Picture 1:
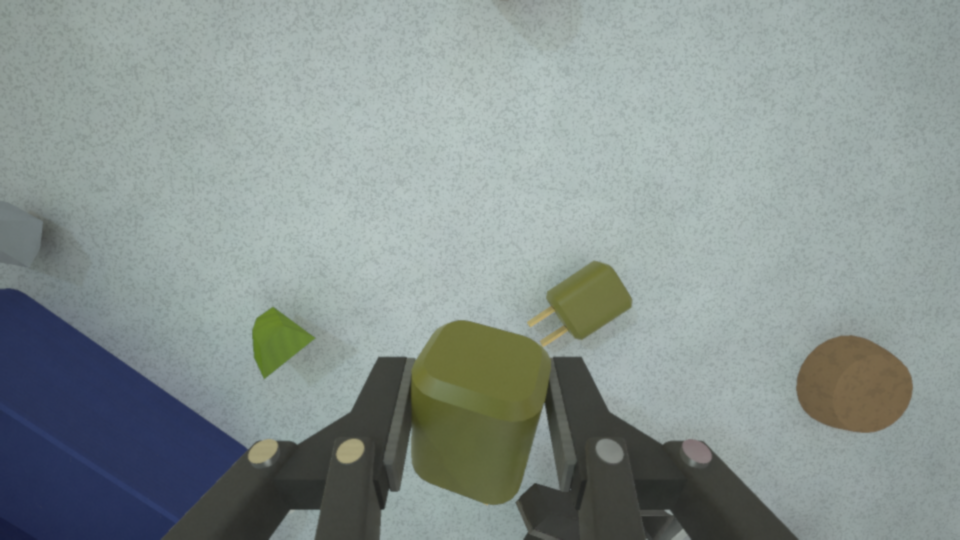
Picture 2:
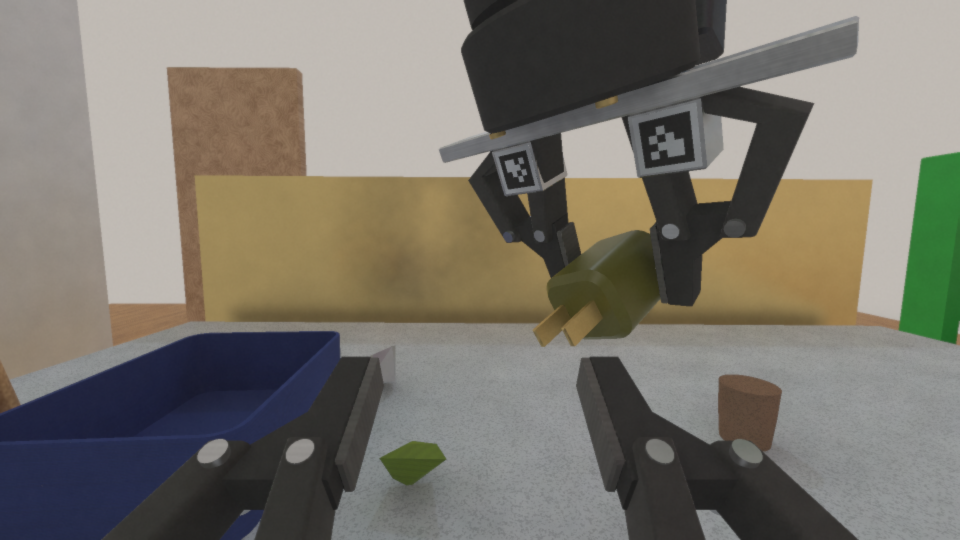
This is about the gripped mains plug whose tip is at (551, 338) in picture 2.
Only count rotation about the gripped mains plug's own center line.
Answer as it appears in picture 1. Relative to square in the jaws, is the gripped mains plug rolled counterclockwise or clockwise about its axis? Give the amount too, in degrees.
17 degrees clockwise
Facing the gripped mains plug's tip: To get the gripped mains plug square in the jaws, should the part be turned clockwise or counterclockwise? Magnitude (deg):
17 degrees clockwise
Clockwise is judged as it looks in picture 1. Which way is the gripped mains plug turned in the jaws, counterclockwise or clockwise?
clockwise
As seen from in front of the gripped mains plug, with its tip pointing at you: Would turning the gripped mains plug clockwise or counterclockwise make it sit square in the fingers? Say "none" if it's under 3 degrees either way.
clockwise
